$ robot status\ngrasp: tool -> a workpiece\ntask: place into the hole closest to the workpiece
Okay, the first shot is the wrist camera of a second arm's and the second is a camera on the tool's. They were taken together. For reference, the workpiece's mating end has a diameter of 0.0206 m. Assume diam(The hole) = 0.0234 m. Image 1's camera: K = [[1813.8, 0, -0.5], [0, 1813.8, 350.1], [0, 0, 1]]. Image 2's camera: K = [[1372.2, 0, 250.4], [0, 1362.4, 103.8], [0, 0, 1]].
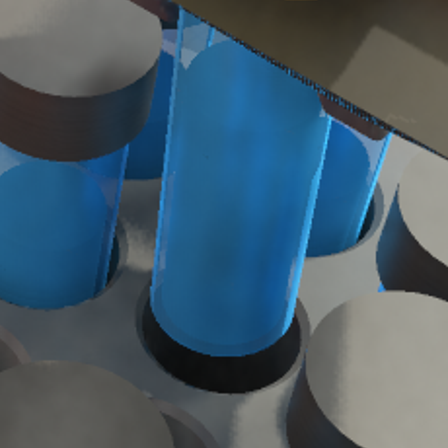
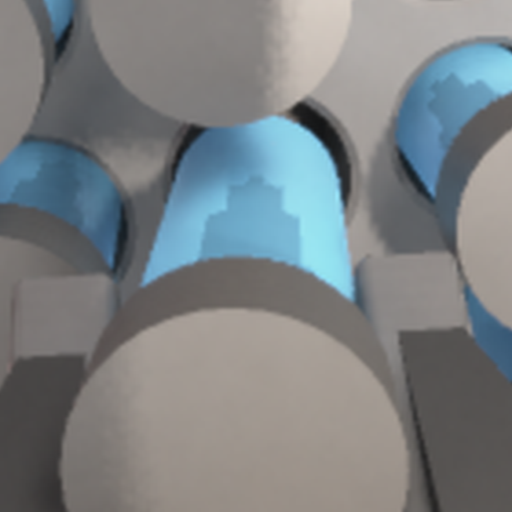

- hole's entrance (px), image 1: (222, 323)
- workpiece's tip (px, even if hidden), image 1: (221, 306)
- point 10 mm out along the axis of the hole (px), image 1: (234, 280)
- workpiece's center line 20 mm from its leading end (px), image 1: (235, 209)
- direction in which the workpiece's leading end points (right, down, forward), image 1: [0.00, 0.64, 0.77]
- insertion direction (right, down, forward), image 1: [-0.06, 0.60, 0.80]
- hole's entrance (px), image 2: (261, 183)
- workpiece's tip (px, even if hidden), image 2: (256, 191)
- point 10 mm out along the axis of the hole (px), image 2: (266, 203)
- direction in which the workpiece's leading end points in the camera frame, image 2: [0.03, -0.20, 0.98]
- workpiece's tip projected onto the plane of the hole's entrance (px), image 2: (255, 184)
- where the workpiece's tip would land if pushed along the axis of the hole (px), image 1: (217, 321)
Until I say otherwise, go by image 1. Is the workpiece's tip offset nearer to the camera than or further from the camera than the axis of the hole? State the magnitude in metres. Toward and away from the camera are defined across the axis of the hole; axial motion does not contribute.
0.0002 m further
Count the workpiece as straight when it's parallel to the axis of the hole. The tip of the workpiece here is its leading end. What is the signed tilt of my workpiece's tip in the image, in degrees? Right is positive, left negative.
4°
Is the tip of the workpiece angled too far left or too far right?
Too far right
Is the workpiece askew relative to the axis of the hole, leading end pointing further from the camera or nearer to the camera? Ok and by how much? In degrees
2° nearer
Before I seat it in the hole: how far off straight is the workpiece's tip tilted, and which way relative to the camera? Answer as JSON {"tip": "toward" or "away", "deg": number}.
{"tip": "toward", "deg": 2}
